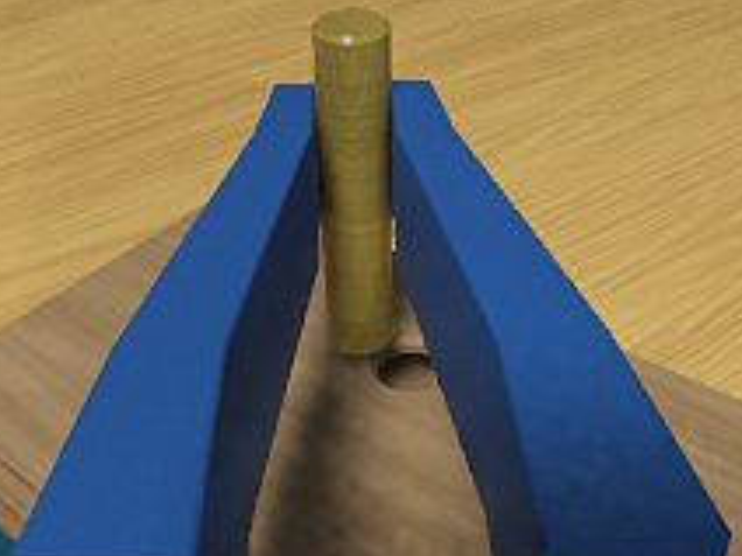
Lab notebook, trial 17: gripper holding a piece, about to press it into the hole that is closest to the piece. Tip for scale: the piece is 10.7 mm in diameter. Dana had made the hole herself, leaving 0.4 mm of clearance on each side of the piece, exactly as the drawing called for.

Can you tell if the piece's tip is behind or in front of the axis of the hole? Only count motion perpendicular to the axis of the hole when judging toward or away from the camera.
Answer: Behind
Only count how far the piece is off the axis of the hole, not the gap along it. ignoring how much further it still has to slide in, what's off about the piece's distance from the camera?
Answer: it's too far
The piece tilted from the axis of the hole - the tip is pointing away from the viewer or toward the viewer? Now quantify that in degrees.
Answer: Away, 2°
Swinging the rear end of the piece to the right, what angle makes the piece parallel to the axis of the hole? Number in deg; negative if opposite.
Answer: 0
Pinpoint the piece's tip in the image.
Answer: [360, 335]
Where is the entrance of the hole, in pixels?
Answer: [411, 362]
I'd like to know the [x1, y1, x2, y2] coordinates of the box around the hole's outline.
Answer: [376, 340, 446, 386]
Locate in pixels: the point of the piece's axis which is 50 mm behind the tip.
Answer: [352, 62]
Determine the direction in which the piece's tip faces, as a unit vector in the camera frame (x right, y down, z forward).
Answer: [-0.01, 0.85, 0.53]
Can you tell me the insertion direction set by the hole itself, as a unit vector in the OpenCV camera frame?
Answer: [0.00, 0.86, 0.50]
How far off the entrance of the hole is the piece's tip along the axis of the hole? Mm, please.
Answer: 4.4 mm
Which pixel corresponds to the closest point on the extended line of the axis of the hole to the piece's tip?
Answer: [411, 342]
